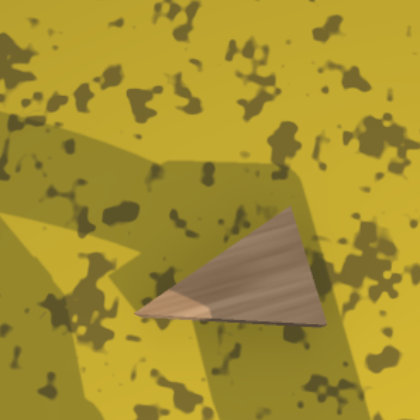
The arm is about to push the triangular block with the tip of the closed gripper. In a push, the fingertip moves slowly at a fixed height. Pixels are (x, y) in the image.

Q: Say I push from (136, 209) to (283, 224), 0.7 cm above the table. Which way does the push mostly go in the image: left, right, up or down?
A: right

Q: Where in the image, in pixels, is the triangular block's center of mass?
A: (250, 283)

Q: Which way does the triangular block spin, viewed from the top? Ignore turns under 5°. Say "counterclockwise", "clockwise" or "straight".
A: clockwise
